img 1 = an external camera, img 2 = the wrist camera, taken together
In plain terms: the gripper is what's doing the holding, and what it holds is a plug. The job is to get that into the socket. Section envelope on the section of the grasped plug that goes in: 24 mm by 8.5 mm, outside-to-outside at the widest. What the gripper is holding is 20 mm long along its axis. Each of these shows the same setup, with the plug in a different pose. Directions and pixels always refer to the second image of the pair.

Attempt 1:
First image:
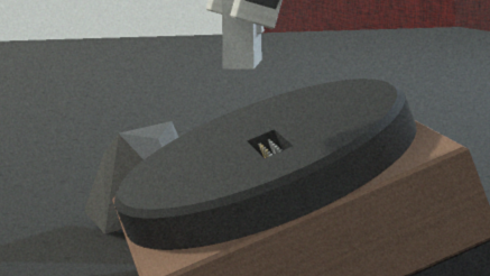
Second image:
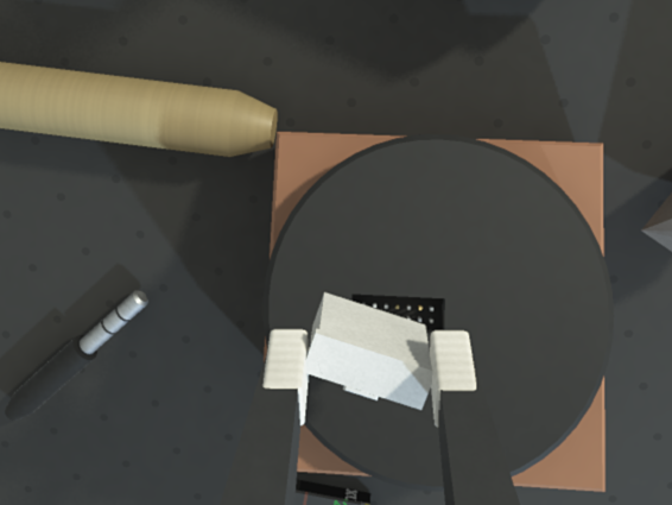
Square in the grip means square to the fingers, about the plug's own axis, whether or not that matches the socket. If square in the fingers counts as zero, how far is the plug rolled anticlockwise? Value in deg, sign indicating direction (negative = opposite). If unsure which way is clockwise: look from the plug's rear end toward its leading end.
-19
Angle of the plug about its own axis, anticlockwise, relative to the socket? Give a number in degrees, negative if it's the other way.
-17
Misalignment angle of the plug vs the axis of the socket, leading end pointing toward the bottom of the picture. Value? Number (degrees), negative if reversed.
-21
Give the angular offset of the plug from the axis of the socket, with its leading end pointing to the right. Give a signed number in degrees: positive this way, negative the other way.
-1
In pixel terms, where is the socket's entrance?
(397, 313)
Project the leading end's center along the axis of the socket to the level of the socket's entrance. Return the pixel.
(370, 313)

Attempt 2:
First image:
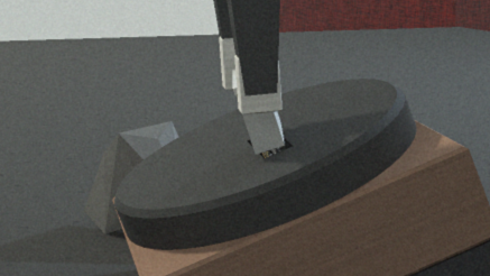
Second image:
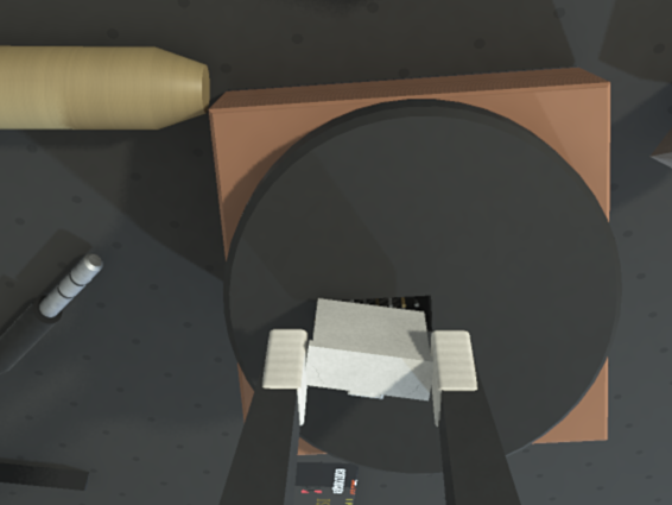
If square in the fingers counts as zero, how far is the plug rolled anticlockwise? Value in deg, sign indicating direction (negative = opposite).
-8
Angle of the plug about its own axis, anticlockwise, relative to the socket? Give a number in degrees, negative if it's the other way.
-11
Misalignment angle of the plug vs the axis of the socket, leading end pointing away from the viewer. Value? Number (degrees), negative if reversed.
-3
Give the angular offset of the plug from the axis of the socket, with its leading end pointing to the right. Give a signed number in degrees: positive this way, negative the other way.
1
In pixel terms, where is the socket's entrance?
(378, 316)
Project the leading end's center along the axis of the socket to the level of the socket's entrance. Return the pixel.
(368, 317)

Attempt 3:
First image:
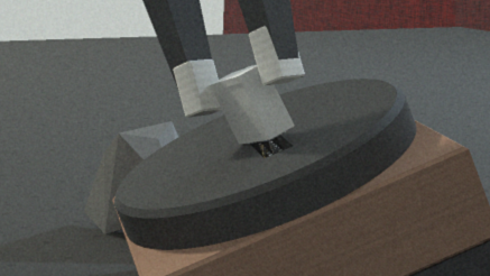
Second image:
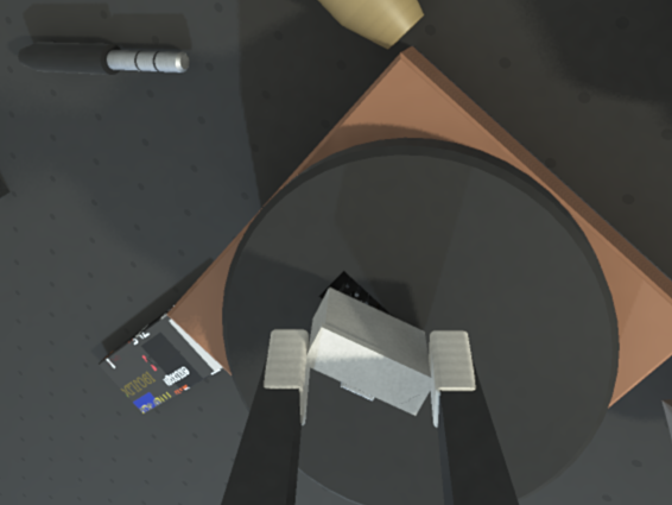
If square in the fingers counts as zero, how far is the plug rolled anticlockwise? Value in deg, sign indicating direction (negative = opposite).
-26
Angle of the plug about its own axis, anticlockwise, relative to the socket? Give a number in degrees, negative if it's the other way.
15
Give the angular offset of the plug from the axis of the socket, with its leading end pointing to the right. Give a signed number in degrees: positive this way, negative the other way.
-10
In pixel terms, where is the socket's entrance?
(370, 319)
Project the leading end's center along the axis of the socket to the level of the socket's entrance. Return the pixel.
(370, 320)

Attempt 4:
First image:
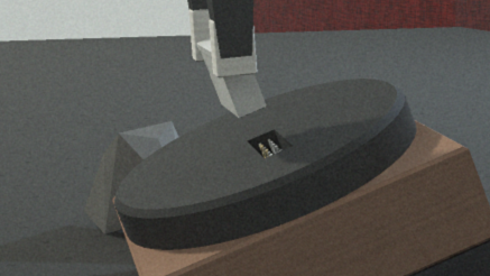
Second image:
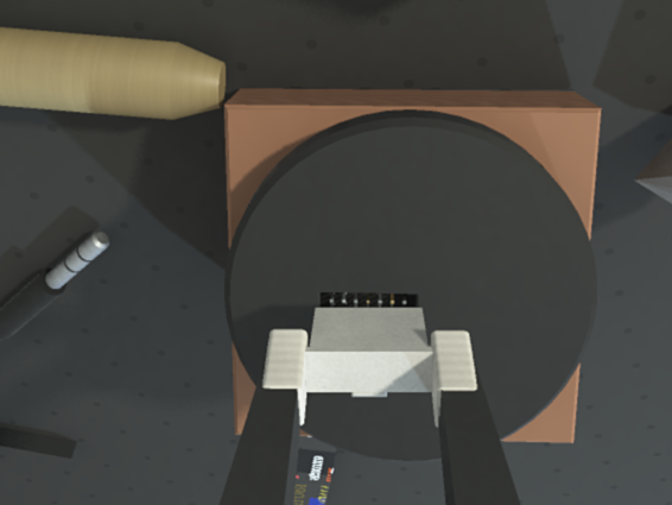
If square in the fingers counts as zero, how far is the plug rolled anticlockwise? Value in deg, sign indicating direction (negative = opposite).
1
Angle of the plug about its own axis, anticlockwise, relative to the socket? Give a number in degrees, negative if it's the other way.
2
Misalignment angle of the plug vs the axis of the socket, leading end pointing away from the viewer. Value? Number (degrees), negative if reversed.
0
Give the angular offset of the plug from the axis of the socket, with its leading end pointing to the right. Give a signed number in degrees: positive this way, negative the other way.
0
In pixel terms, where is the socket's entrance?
(368, 310)
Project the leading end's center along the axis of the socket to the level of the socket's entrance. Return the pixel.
(368, 298)

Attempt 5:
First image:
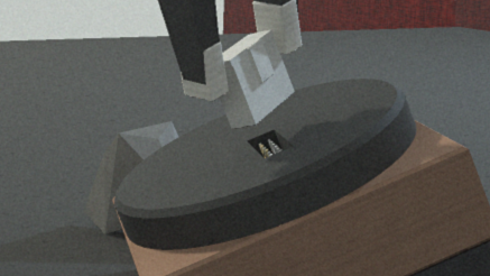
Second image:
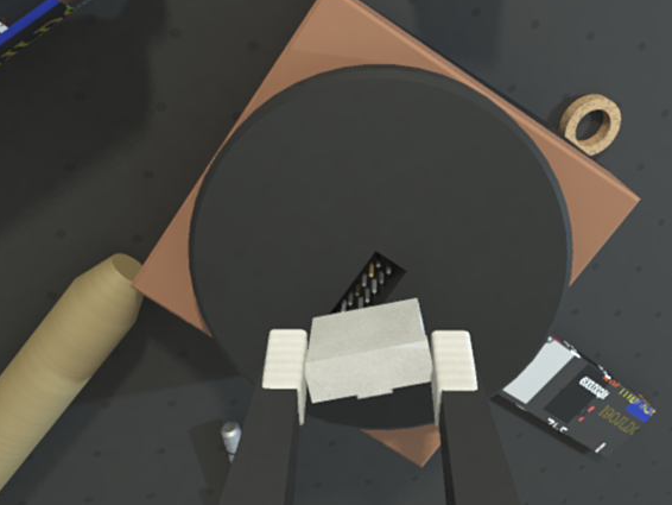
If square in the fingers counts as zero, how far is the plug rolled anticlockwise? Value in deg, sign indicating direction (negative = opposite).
12
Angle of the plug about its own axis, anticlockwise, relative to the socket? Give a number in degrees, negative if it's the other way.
-43
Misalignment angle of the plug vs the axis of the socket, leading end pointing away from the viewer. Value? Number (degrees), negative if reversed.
0
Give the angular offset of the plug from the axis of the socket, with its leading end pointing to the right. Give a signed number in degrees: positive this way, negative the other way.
0
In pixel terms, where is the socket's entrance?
(362, 300)
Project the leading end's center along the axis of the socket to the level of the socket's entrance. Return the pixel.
(368, 305)
